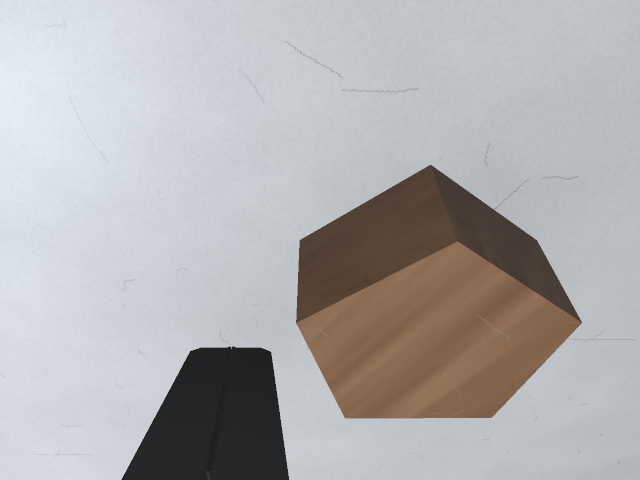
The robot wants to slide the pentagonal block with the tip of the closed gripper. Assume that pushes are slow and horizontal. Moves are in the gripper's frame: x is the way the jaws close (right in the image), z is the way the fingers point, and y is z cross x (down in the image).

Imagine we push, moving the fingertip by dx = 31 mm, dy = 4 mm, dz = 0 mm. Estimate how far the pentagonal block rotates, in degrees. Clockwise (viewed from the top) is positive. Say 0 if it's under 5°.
-32
